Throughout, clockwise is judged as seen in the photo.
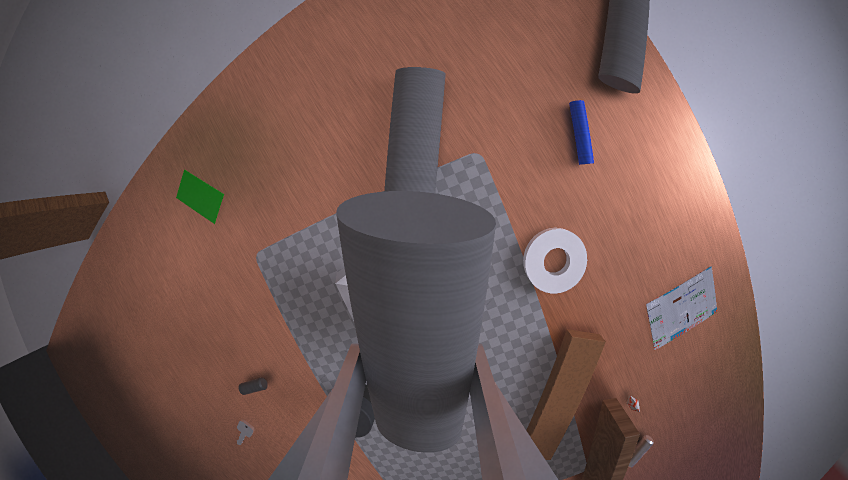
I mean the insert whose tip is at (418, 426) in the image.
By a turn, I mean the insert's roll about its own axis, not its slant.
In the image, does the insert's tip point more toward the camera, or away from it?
Away
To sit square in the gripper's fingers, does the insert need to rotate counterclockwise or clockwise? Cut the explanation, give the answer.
Counterclockwise
